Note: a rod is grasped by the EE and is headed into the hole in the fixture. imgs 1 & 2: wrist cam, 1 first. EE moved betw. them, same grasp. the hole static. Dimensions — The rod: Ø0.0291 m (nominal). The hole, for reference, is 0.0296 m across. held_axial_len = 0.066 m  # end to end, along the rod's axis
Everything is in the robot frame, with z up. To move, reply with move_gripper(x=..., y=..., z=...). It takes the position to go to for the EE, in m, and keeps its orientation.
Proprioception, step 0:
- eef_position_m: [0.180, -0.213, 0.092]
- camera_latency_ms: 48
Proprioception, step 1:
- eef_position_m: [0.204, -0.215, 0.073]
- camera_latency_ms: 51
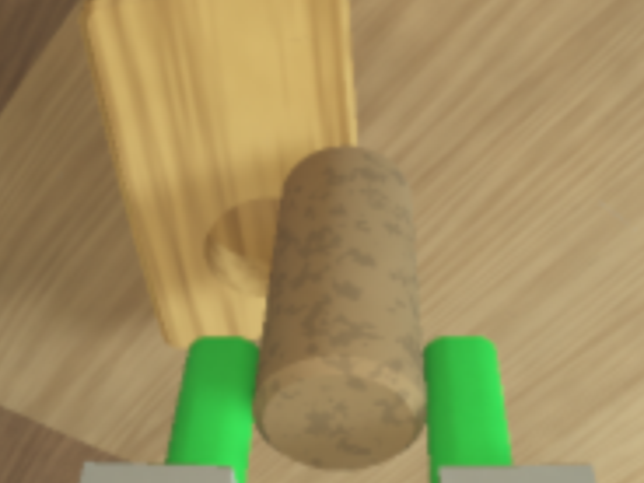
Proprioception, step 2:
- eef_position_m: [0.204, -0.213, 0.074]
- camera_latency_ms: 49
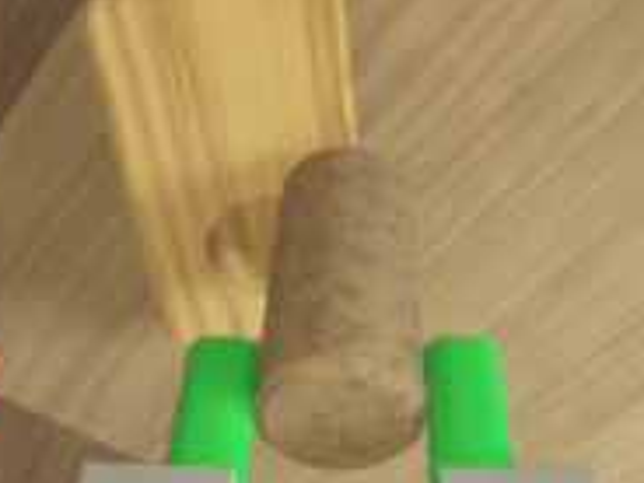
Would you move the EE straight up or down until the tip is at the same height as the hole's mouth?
move_gripper(x=0.204, y=-0.213, z=0.072)
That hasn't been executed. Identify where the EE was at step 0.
[0.180, -0.213, 0.092]
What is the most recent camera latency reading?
49 ms
